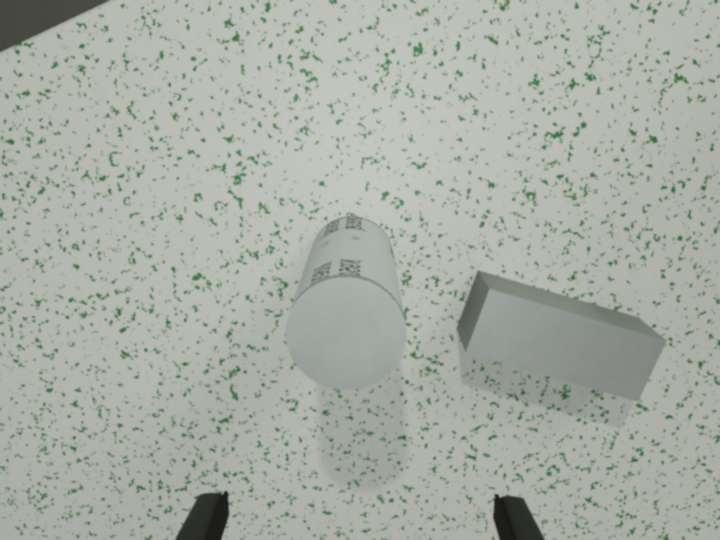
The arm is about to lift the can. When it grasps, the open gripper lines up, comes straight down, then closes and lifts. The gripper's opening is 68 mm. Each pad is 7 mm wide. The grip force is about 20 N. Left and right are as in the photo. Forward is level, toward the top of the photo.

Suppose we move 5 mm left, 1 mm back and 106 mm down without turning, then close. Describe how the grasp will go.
The fingers miss it, and close on air.
